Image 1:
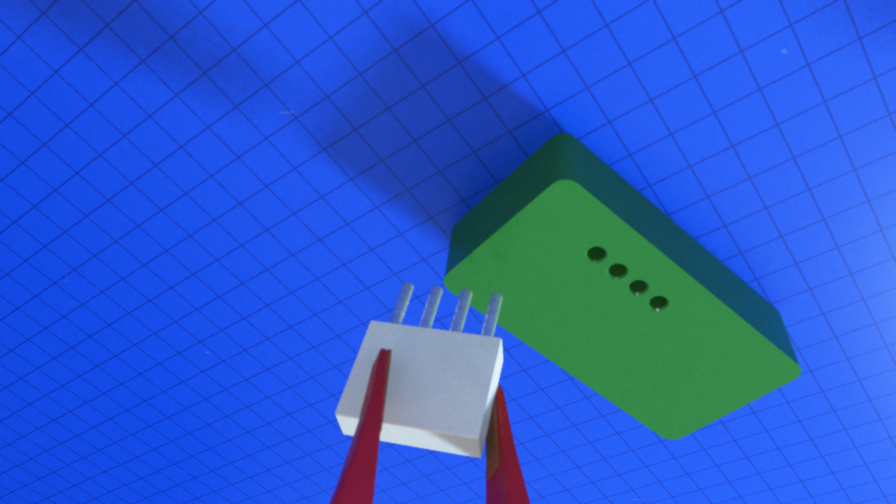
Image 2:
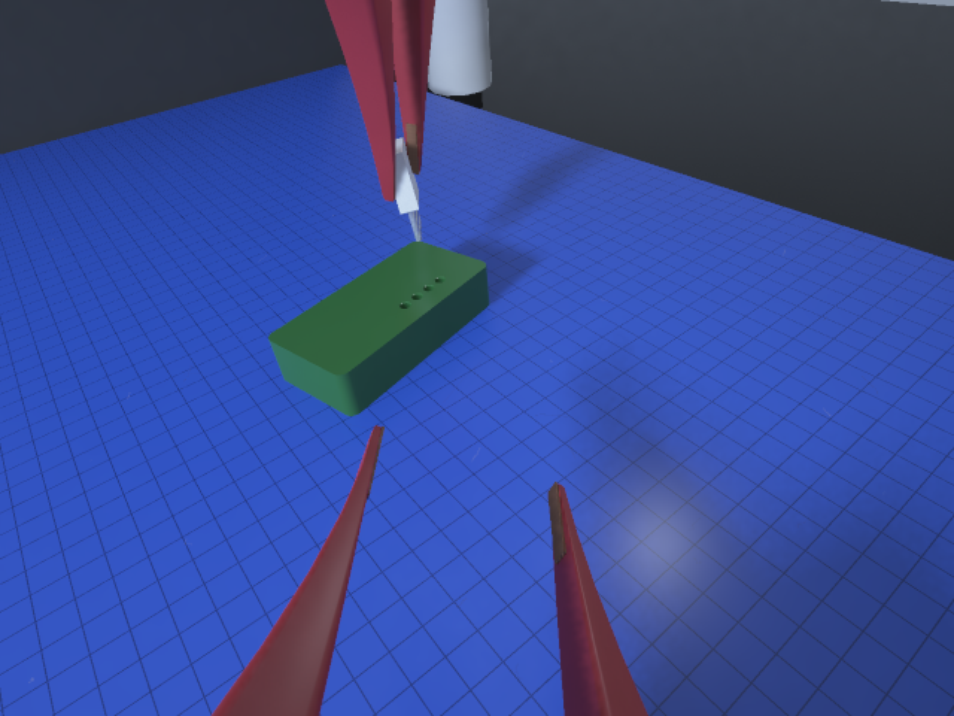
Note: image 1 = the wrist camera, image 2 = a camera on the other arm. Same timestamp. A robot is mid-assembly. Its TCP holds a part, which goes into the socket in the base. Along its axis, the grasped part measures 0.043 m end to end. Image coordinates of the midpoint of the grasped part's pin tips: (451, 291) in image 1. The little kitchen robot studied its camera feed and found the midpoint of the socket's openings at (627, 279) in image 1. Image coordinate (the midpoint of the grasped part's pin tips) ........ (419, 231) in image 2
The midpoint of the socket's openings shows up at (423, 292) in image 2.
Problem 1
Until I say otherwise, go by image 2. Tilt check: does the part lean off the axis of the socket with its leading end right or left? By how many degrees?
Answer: right, 7.4°
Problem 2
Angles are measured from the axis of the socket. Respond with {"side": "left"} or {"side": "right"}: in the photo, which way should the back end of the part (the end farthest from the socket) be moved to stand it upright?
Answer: {"side": "right"}
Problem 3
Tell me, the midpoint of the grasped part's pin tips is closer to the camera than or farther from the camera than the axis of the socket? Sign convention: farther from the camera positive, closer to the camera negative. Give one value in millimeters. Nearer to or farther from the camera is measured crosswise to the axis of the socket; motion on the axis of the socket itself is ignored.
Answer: 45.8
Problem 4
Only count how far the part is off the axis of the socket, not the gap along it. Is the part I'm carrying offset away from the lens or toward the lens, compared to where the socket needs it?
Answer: It's offset away from the lens.
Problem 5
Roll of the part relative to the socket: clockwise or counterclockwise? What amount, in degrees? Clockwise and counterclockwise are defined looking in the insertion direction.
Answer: counterclockwise, 43.9°
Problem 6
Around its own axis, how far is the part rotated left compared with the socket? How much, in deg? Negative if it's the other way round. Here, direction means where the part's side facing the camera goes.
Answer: -43.9
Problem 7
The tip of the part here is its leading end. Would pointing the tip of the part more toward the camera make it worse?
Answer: Yes
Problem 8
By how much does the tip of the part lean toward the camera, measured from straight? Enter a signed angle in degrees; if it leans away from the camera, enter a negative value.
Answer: 8.8°
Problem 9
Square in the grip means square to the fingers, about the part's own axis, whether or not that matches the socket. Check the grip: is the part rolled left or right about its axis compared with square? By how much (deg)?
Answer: right, 27.5°
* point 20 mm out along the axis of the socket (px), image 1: (635, 333)
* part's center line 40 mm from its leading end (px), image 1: (411, 424)
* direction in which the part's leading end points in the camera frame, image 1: [0.23, -0.72, 0.66]
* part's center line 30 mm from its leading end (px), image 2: (401, 173)
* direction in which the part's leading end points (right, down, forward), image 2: [0.23, 0.83, 0.52]
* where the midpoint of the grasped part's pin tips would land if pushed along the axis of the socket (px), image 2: (421, 243)
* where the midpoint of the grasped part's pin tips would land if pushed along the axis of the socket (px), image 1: (454, 275)
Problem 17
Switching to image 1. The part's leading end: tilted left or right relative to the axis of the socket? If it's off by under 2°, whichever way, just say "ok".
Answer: right
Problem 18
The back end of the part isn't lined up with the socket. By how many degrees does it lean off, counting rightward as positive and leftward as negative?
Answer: -8.4°
